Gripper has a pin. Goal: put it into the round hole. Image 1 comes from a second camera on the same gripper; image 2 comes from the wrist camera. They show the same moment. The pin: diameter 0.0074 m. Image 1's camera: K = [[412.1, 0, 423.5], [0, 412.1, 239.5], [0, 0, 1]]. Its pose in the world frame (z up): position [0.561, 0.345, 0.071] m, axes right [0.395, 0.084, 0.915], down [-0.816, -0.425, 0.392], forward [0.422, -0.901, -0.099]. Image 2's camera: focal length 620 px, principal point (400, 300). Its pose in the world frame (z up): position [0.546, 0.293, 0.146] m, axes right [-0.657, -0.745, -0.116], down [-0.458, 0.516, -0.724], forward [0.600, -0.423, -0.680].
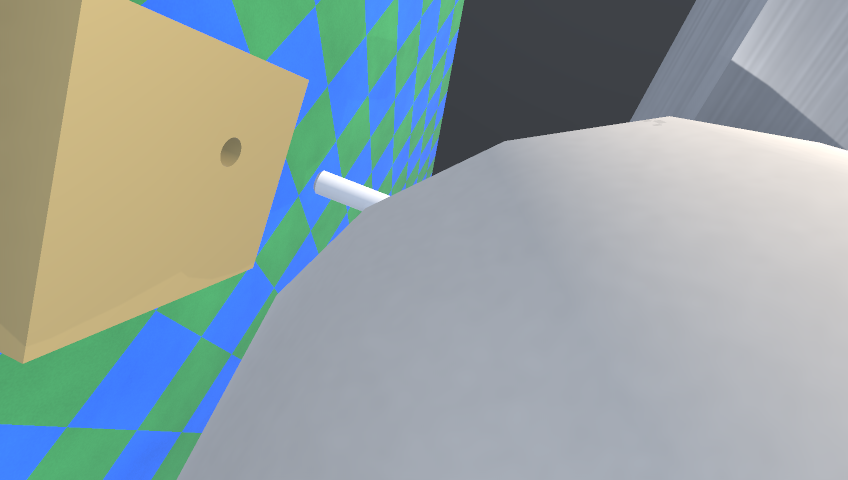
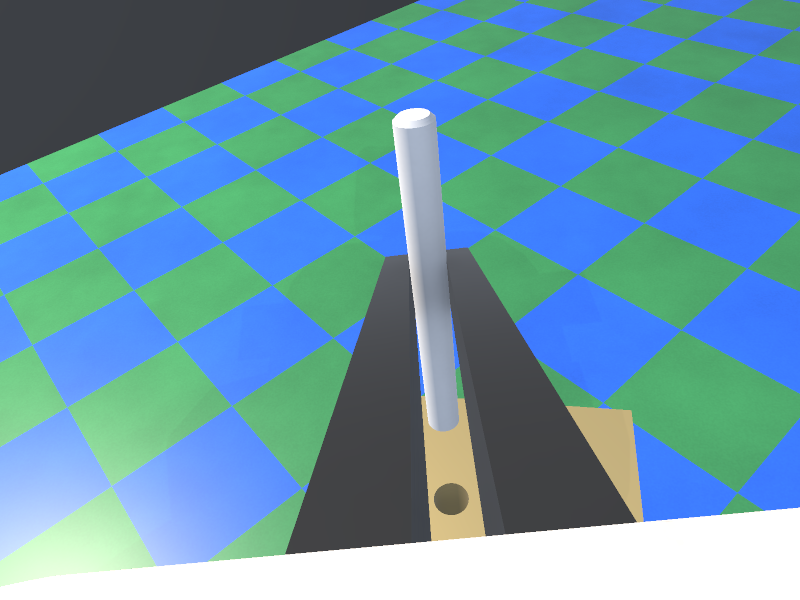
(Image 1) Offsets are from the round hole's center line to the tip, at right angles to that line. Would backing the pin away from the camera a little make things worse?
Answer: Yes

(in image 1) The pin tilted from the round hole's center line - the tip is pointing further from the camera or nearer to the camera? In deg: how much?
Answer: nearer, 5°

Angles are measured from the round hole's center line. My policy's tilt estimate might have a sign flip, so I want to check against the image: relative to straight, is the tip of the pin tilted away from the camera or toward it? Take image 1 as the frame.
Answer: The tip is tilted toward the camera.

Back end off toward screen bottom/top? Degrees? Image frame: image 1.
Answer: Toward screen top, 2°

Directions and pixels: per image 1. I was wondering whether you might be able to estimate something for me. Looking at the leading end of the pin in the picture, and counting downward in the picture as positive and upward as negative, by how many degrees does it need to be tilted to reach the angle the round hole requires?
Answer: -2°

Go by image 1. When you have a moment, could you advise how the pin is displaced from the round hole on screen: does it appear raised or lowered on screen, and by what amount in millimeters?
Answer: Raised, 2.2 mm

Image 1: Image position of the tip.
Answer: (317, 181)

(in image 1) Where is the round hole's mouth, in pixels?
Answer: (231, 152)

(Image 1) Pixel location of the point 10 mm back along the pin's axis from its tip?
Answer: (348, 193)

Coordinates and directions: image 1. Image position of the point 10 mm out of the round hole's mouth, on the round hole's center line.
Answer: (260, 164)

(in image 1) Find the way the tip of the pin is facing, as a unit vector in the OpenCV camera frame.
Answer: [-0.93, -0.36, 0.00]

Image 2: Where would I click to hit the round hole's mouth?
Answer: (451, 498)

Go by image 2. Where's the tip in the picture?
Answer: (443, 422)

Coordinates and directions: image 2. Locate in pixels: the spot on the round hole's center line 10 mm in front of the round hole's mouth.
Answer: (448, 478)

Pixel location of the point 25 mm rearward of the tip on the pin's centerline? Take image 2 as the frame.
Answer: (436, 344)

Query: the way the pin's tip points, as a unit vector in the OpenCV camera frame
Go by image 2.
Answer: [0.11, 0.79, 0.60]

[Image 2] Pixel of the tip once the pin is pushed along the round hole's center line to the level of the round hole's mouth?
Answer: (450, 478)

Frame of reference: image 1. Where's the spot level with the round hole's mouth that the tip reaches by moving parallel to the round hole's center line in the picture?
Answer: (244, 149)
